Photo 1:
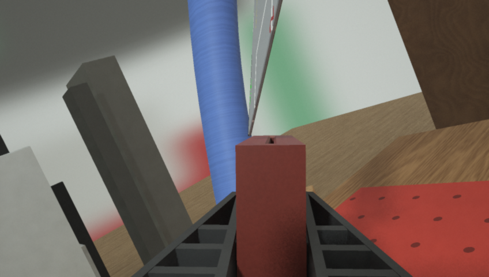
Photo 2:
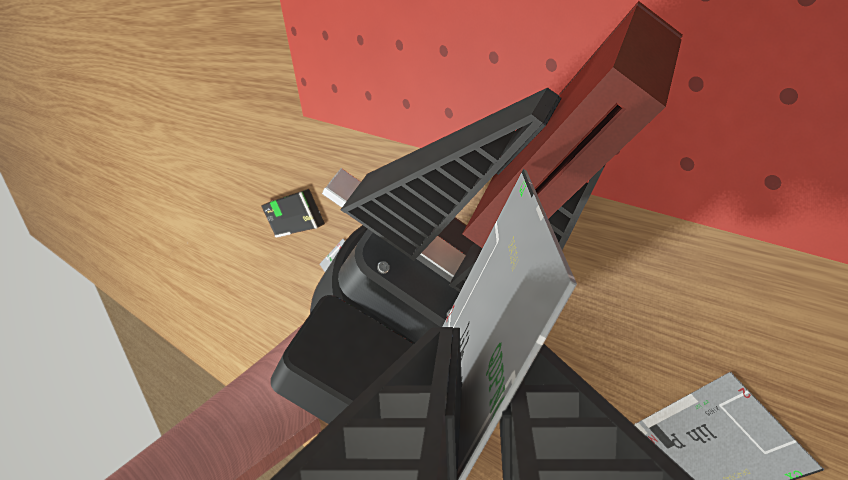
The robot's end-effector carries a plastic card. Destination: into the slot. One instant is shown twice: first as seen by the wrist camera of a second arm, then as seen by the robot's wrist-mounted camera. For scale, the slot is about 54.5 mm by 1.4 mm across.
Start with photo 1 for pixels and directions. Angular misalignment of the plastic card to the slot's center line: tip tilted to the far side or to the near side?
Near side

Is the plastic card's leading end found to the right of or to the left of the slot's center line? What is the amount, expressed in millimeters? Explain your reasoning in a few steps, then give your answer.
Tip at (262, 80), slot at (271, 138)
Gap along the axis ≈ 14.6 mm
Pushed straight in, it lands at (262, 142)
Its miss has a component of 8.7 px left
Scale that way ≈ 3.76 px/mm
Offset = 8.7 / 3.76 = 2.3 mm
Answer: Left, 2.3 mm

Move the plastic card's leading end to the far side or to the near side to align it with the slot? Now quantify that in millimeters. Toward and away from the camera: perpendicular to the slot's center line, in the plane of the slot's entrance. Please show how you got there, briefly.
Photo 1: tip at (262, 80), slot at (271, 138)
Photo 2: tip at (478, 260), slot at (549, 179)
Let g be the gap along the axis, d the offset away from photo 1's camera, and s the offset to the right in photo 1
s ≈ -2.3 mm
In photo 1 it looks 13.7 mm out along the axis: 1.0 g + 0.04 d = 13.7
In photo 2 it looks 26.6 mm out along the axis: 0.61 g - 0.76 d + 0.22 s = 26.6
Solving: g = 14.7 mm, d = -23.9 mm
Answer: Far side, 23.9 mm

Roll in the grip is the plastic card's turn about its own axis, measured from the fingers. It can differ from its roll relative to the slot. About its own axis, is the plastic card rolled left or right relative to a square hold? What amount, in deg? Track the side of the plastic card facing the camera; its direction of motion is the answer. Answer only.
Left, 27°

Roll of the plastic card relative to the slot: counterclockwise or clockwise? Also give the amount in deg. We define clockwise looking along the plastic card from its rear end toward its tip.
Counterclockwise, 10°

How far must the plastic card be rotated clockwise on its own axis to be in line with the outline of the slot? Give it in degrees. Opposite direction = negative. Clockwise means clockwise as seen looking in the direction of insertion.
+10

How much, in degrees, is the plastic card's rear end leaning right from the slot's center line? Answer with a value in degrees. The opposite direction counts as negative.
+1
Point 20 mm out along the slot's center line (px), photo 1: (271, 71)
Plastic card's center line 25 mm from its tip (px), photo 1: (264, 5)
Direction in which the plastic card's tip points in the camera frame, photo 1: [-0.04, 0.87, -0.49]
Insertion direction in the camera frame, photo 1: [0.01, 1.00, 0.04]
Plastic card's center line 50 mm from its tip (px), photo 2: (478, 339)
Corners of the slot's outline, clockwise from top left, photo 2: (614, 108), (619, 112), (497, 236), (493, 233)
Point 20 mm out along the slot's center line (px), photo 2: (528, 228)
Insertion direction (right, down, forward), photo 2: [0.36, -0.63, 0.69]
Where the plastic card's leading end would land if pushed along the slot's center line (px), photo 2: (494, 226)
